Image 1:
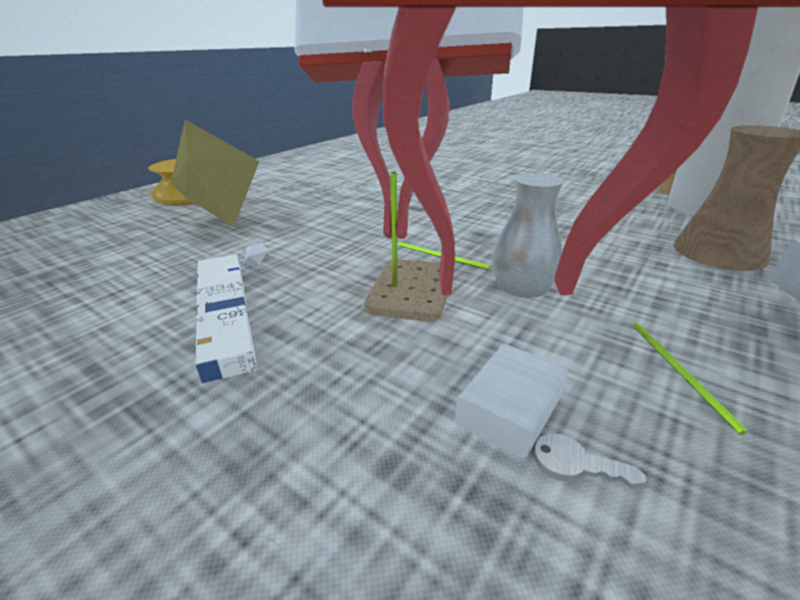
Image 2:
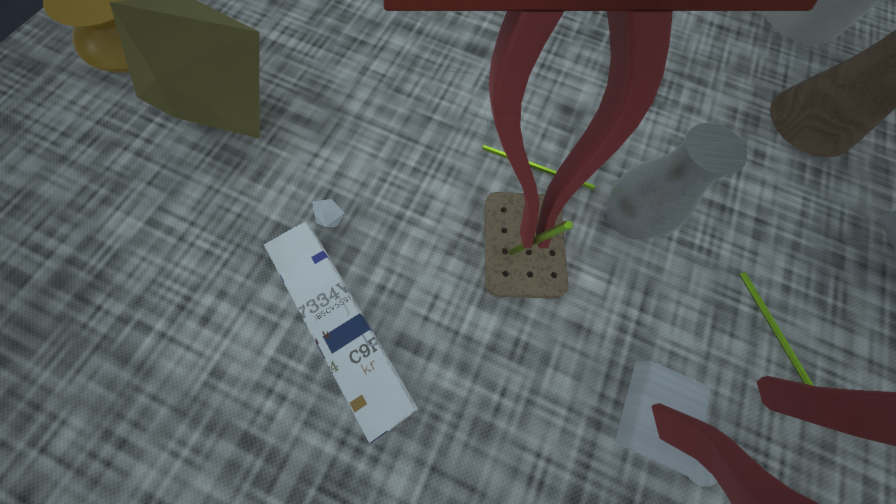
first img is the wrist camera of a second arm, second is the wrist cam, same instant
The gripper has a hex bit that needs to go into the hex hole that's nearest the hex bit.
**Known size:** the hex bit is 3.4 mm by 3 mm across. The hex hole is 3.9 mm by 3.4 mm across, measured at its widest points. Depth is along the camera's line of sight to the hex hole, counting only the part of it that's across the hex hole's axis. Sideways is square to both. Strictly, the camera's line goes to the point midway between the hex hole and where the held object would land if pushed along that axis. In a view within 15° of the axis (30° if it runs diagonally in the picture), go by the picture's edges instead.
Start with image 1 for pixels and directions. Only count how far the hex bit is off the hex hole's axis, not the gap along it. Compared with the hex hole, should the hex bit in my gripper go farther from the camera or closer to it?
It should go farther from the camera.
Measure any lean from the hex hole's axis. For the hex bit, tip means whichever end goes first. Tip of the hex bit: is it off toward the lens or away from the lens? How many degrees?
Away from the lens, 12°
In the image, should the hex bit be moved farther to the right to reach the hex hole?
No
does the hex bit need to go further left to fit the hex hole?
yes
